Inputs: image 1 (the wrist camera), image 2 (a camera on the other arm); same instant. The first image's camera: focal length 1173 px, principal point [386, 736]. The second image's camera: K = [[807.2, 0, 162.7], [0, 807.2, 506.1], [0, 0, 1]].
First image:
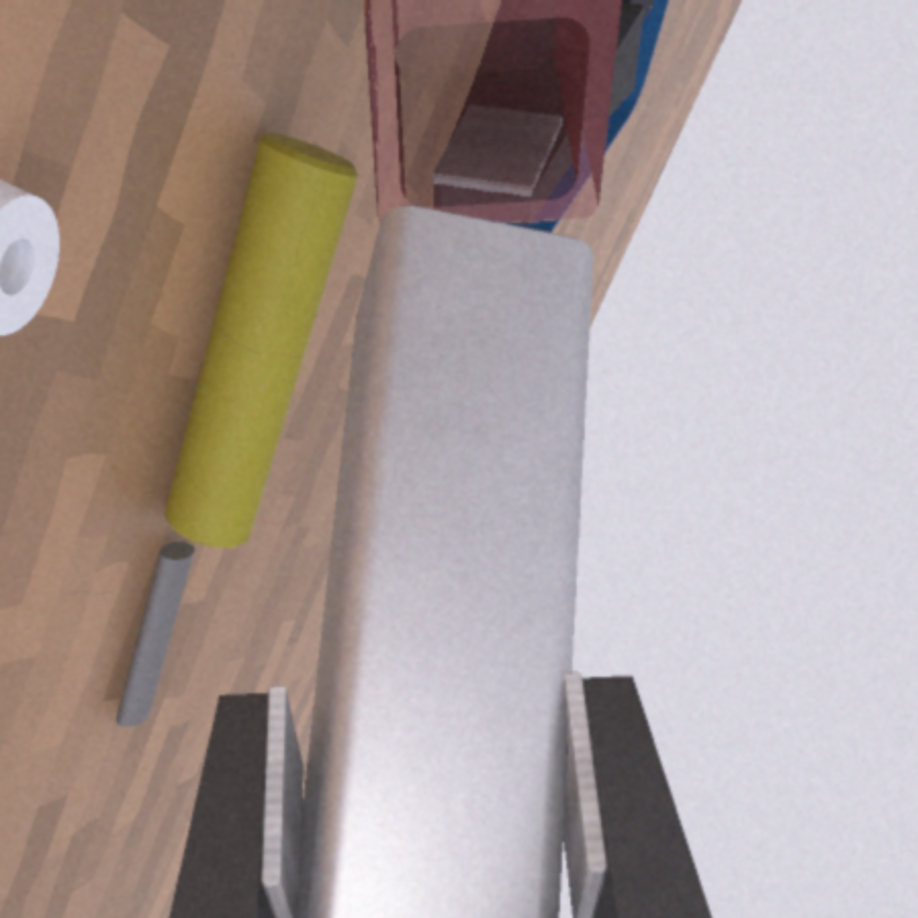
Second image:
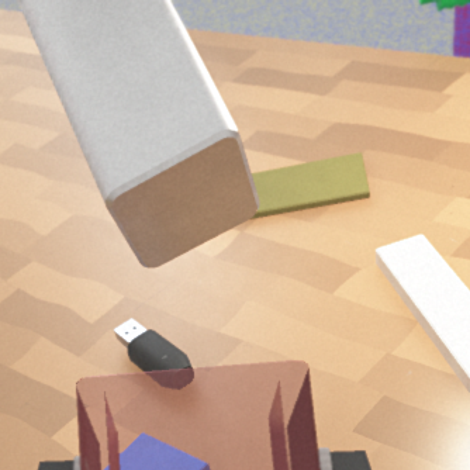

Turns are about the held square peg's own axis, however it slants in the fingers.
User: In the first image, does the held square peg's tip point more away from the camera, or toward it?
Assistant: Away

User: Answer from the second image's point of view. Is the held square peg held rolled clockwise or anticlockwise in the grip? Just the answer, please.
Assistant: Anticlockwise

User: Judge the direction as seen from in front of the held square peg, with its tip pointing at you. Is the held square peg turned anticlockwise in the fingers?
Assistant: Yes

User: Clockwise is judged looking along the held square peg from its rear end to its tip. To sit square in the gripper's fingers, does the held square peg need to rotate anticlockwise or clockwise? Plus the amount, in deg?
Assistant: 13° anticlockwise
